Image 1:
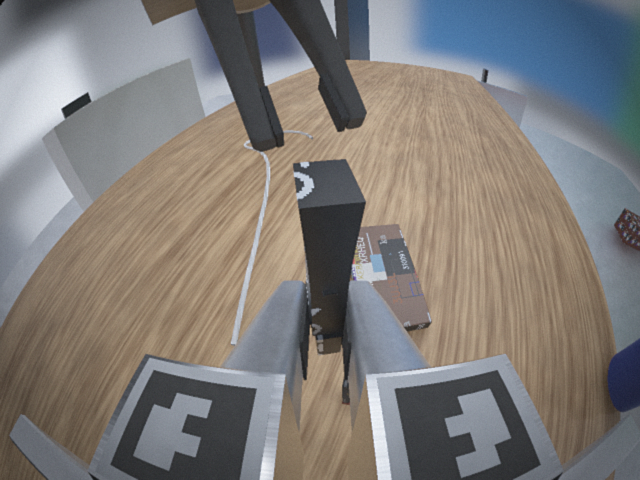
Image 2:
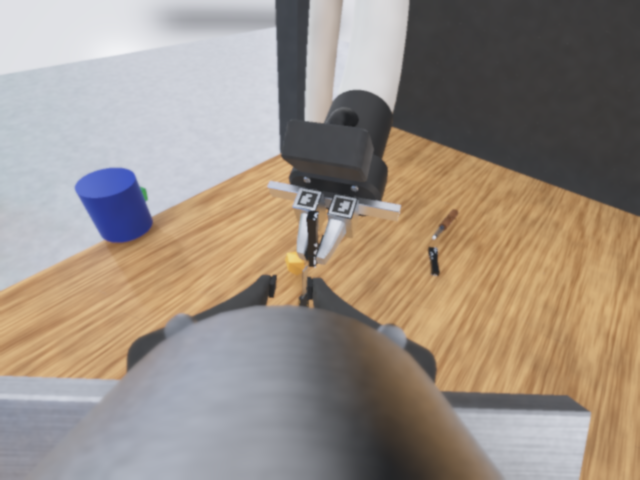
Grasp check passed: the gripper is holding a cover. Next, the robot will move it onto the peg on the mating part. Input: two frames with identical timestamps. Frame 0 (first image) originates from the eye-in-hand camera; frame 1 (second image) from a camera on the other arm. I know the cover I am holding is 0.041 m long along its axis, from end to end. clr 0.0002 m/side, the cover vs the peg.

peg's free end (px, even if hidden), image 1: (351, 352)
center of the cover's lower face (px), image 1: (325, 333)
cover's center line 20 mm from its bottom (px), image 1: (325, 288)
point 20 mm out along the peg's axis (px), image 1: (354, 322)
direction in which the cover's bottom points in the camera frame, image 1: [0.00, 0.67, 0.74]
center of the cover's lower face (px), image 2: (313, 261)
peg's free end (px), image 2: (305, 268)
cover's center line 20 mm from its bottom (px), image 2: (313, 240)
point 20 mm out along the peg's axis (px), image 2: (306, 249)
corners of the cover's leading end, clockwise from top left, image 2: (311, 256), (318, 256), (316, 267), (308, 266)
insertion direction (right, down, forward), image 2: [-0.05, 0.73, 0.69]
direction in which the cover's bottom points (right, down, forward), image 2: [0.01, 0.74, 0.67]
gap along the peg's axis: 1.11 cm
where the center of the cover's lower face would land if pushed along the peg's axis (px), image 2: (312, 272)
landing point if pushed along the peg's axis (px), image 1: (328, 348)
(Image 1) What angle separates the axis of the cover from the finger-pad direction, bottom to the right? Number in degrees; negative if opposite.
0.0
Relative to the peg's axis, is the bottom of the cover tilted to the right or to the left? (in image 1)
left
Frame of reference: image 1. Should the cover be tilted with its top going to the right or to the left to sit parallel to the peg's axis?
left
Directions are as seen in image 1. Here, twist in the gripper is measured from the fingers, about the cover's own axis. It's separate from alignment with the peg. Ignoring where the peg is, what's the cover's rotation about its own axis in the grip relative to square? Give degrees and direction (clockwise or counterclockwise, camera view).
9.3° counterclockwise
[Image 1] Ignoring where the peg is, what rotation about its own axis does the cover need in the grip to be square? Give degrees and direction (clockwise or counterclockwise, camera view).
9.3° clockwise
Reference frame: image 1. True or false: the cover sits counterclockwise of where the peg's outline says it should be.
True.
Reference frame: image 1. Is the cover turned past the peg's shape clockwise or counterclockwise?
counterclockwise
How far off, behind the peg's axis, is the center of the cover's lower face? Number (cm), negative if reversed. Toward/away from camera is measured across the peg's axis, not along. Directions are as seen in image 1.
0.15
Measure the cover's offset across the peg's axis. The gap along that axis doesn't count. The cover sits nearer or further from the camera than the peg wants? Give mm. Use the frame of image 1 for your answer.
Further, 1.5 mm.
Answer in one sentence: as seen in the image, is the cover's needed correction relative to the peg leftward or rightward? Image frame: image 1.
Its needed correction is rightward.
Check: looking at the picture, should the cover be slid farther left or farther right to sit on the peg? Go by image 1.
Farther right
